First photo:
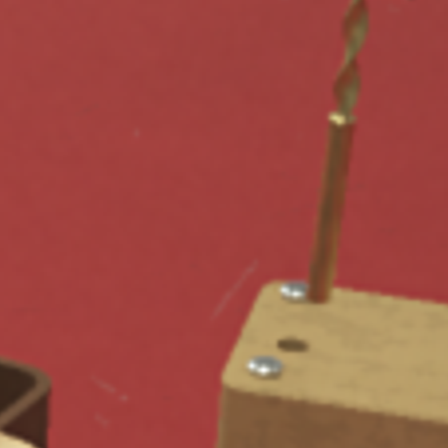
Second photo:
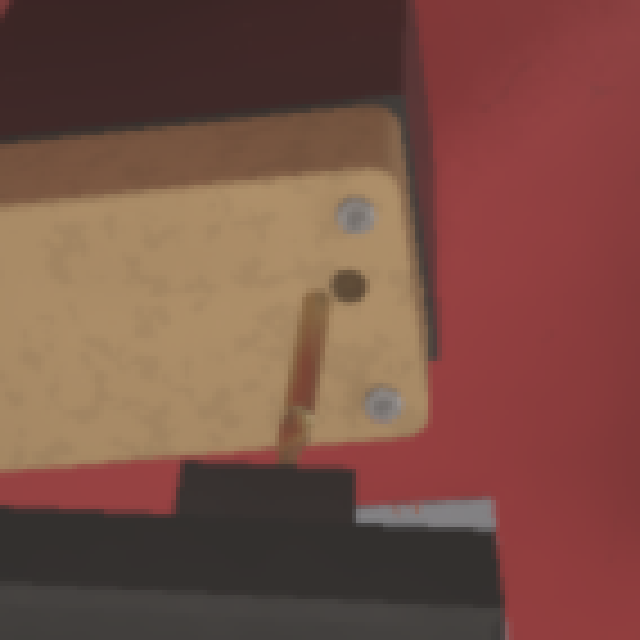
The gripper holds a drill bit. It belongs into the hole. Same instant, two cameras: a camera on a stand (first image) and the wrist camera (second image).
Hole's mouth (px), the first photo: [293, 345]
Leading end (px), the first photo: [317, 300]
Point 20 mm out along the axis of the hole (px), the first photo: [305, 211]
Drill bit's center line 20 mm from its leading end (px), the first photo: [336, 163]
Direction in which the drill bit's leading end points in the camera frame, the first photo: [-0.08, 0.91, 0.41]
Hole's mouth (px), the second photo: [348, 286]
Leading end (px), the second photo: [317, 301]
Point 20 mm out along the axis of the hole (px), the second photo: [343, 366]
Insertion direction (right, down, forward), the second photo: [0.10, -0.25, 0.96]
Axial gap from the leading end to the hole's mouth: 8.4 mm
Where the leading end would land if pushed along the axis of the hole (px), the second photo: [320, 270]
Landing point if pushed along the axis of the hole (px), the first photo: [312, 356]

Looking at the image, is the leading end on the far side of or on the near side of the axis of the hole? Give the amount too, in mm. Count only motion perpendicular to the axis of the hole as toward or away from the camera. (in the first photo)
2.9 mm to the near side

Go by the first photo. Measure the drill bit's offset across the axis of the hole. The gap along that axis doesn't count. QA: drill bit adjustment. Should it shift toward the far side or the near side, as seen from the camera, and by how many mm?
Far side, 2.9 mm

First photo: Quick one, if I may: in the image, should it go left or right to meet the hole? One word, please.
left

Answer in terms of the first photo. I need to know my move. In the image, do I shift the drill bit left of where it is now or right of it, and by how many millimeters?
Left of it, 2.8 mm

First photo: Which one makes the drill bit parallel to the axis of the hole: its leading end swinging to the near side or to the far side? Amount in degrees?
0.5 degrees to the far side

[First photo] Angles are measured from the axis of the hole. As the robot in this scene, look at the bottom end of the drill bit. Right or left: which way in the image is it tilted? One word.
left

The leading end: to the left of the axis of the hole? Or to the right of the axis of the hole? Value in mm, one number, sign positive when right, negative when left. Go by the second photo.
-3.6
